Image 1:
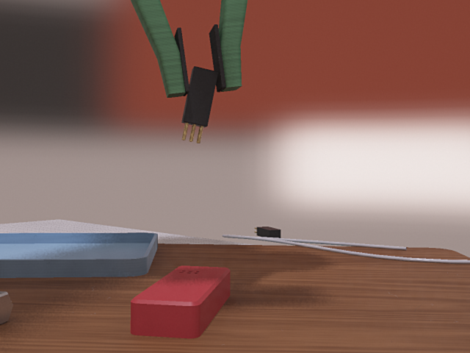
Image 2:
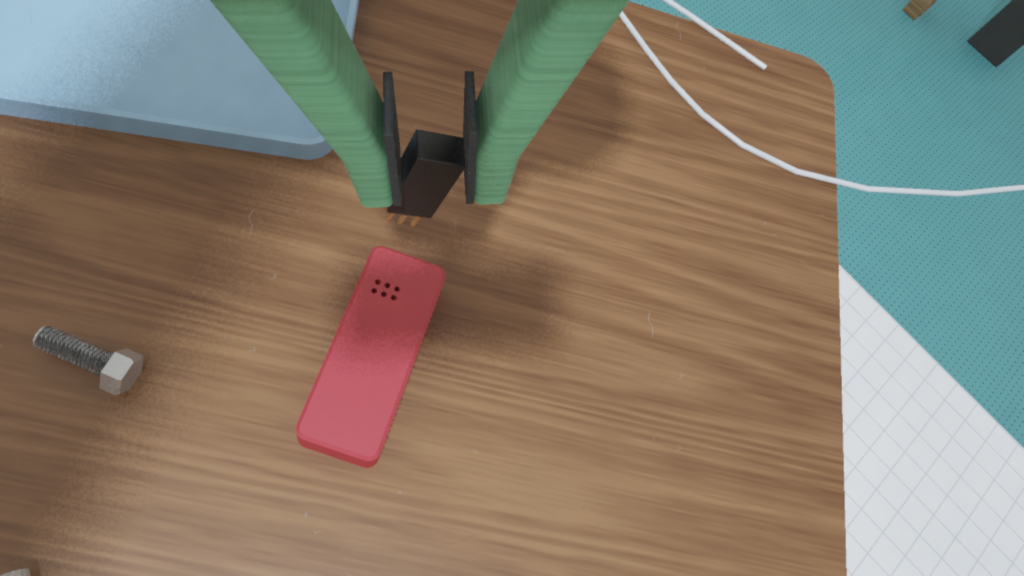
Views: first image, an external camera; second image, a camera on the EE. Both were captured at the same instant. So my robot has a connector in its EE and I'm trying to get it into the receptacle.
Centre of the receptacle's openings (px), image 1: (189,271)
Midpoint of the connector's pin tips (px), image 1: (190,141)
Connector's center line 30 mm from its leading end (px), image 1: (203,78)
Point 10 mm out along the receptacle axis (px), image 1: (189,251)
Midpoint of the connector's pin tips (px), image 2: (400,216)
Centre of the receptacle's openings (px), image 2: (385,289)
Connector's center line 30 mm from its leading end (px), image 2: (435,156)
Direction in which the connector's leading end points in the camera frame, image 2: [-0.40, 0.38, 0.83]
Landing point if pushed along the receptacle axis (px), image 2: (384,304)
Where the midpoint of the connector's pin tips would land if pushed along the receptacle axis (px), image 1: (190,274)
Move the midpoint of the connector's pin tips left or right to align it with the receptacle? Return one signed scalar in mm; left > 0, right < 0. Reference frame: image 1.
0.2
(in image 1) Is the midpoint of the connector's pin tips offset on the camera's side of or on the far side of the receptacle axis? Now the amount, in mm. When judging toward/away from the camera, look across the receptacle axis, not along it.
Camera's side, 5.4 mm
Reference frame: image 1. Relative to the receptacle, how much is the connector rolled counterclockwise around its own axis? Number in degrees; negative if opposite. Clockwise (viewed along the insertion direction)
21
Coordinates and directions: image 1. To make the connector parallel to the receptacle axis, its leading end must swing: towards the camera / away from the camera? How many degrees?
Away, 1°
